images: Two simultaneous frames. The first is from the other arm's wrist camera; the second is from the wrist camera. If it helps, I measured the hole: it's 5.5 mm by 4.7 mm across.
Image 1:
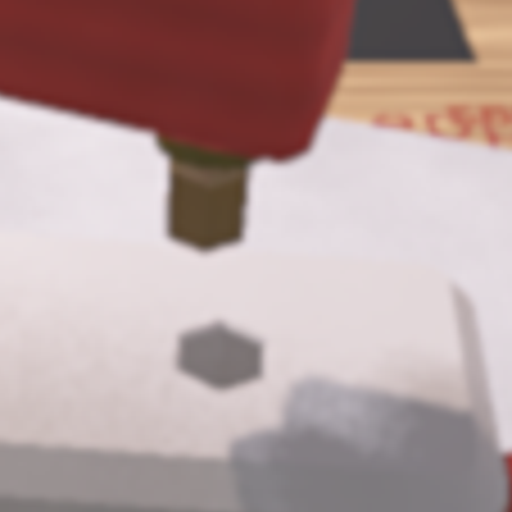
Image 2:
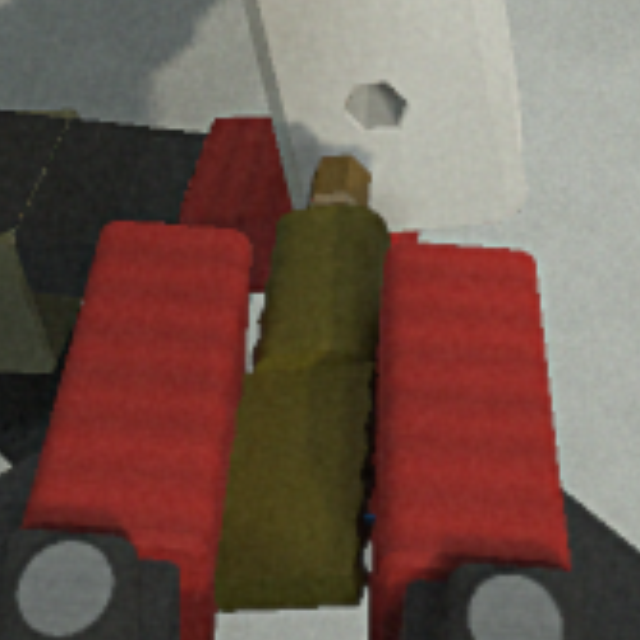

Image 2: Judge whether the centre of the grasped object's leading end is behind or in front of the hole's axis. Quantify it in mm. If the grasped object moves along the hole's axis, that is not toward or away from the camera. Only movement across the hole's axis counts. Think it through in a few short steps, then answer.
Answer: Image 2: tip at (341, 175), hole at (375, 108)
Image 1: tip at (204, 226), hole at (222, 354)
Let g be the gap along the axis, d the offset away from image 2's camera, and s the offset to the right in image 2
s ≈ -2.3 mm
In image 2 it looks 5.3 mm out along the axis: 0.64 g + 0.77 d + 0.01 s = 5.3
In image 1 it looks 6.2 mm out along the axis: 0.78 g - 0.14 d + 0.61 s = 6.2
Solving: g = 9.6 mm, d = -1.0 mm
Answer: In front, 1.0 mm
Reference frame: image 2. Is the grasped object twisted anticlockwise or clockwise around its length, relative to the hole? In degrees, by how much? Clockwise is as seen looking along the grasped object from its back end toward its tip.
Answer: Anticlockwise, 2°
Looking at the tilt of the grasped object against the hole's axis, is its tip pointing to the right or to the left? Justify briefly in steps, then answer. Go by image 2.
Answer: Tip at (341, 175)
30 mm back along its center line: (290, 544)
If it were straight, that would be at (305, 541)
The difference has a component of 13.9 px to the left
At about 17.25 px/mm, that's 13.9 / 17.25 = 0.8 mm
Its back end leans asin(0.8 / 30) = 2° that way, so its tip points to the right
Answer: Right
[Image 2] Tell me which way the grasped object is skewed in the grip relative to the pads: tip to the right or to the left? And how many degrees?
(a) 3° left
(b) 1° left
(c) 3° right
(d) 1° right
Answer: c
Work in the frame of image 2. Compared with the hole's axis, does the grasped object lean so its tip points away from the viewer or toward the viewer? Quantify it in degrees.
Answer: Toward, 1°
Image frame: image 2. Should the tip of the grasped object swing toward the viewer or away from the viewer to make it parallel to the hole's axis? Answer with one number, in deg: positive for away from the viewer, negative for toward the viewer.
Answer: 1
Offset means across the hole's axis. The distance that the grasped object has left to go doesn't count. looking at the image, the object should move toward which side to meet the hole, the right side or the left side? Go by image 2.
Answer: the right side
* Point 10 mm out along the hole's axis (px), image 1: (234, 200)
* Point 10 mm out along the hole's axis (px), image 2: (369, 191)
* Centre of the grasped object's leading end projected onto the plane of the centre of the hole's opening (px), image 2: (349, 95)
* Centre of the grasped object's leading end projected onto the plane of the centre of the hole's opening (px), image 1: (193, 376)
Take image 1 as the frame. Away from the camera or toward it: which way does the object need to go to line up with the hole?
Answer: away
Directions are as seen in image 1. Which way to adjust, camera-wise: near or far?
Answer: Far.
